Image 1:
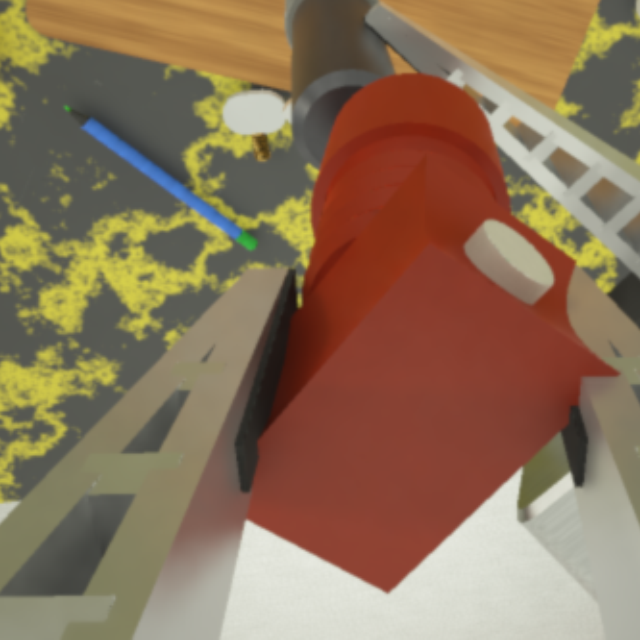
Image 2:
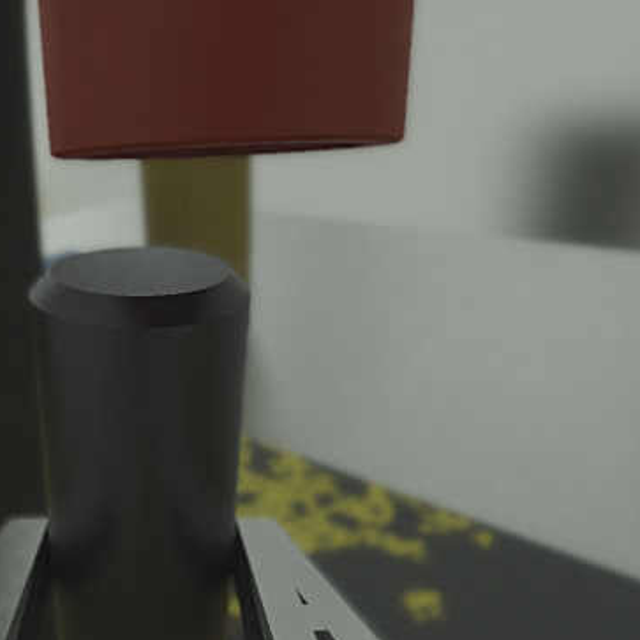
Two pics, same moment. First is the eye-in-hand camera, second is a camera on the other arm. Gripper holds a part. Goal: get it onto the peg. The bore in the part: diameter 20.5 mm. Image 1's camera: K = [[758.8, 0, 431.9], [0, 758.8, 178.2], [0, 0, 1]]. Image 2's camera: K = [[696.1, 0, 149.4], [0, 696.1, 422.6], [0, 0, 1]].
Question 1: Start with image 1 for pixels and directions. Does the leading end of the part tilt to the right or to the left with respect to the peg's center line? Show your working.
Leading end at (412, 152)
50 mm back along its center line: (408, 339)
If it were straight, that would be at (479, 368)
The difference has a component of 62.9 px to the left
At about 10.18 px/mm, that's 62.9 / 10.18 = 6.2 mm
Its rear end leans asin(6.2 / 50) = 7° that way, so its leading end points to the right
Final answer: Right
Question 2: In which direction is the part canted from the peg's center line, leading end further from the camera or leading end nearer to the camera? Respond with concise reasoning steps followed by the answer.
Leading end at (412, 152)
50 mm back along its center line: (408, 339)
If it were straight, that would be at (479, 368)
The difference has a component of 41.1 px nearer to the camera
At about 7.77 px/mm, that's 41.1 / 7.77 = 5.3 mm
Its rear end leans asin(5.3 / 50) = 6° that way, so its leading end points further from the camera
Final answer: Further
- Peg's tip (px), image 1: (351, 130)
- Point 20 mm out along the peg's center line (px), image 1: (361, 186)
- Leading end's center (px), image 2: (222, 152)
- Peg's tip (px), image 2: (140, 268)
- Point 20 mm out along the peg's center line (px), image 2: (138, 10)
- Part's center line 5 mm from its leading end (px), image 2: (222, 78)
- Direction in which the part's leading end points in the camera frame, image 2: [0.04, 0.94, 0.33]
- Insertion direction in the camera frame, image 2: [0.00, 0.88, 0.47]
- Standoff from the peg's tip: 10.6 mm
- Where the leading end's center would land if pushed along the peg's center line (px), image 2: (216, 288)
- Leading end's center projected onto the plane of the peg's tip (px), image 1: (403, 125)
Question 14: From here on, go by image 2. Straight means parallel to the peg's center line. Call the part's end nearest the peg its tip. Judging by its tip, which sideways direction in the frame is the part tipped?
Right
